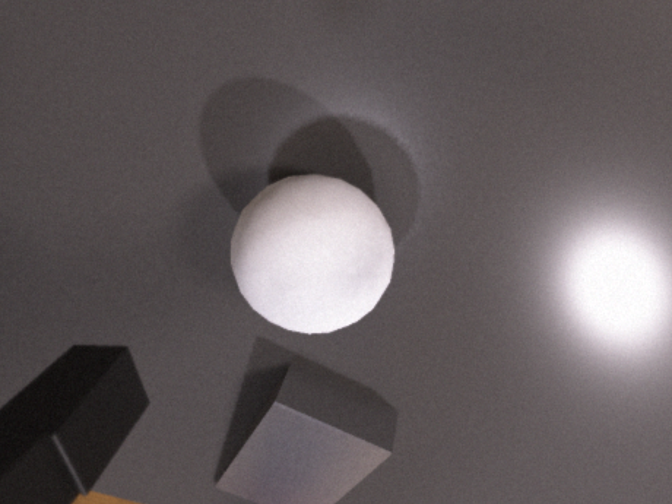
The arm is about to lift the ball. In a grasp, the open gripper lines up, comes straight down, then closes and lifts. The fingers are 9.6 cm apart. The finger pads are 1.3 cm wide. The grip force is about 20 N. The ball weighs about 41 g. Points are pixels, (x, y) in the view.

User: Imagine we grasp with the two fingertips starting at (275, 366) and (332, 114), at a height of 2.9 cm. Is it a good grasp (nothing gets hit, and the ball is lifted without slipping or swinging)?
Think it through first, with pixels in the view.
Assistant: Way in: clear.
The fingers overlap it by 2.2 cm from their tips.
Width at the pads: 4.9 cm
Once gripped, the pads press on it about 10° from head-on.
Weight: about 41 g
Center of mass: (315, 254), 0.4 cm horizontally from the middle of where it's gripped
The pads can hold that.
Answer: Yes
